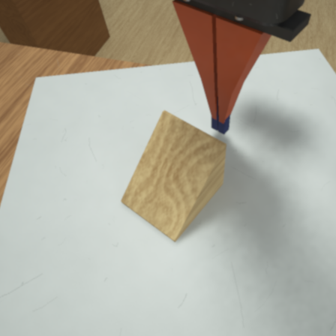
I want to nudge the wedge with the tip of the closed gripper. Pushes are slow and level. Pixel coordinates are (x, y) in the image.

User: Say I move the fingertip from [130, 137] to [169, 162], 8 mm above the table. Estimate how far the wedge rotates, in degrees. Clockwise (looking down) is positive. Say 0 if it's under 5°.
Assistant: 10
